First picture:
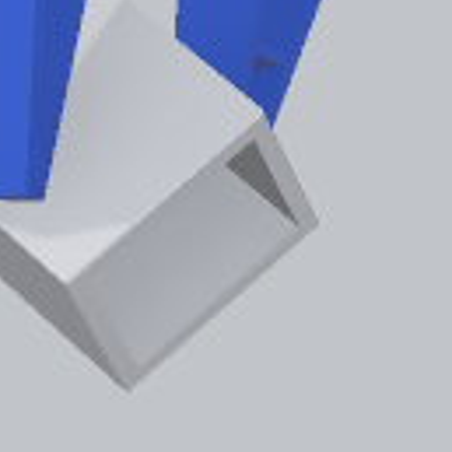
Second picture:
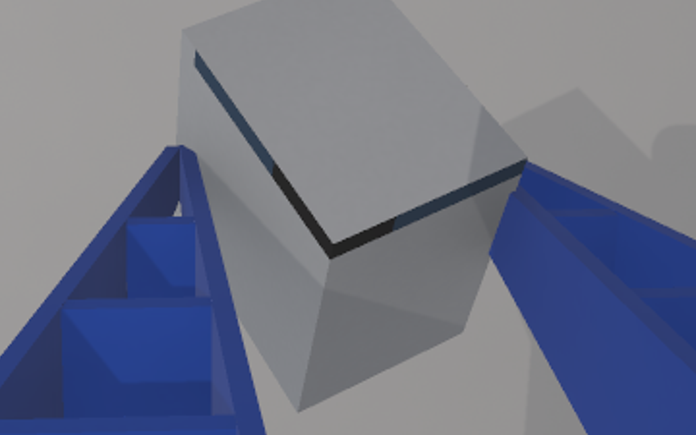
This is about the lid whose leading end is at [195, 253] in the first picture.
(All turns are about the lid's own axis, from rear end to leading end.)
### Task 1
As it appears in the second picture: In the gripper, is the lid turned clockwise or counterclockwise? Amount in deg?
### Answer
counterclockwise, 25°
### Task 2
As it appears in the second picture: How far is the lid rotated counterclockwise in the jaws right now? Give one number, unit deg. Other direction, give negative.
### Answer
25
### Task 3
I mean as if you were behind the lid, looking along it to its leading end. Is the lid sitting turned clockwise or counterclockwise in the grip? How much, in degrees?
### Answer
counterclockwise, 25°
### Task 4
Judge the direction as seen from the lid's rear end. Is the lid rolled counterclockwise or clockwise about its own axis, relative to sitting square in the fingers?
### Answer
counterclockwise
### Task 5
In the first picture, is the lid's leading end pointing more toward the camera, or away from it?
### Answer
toward
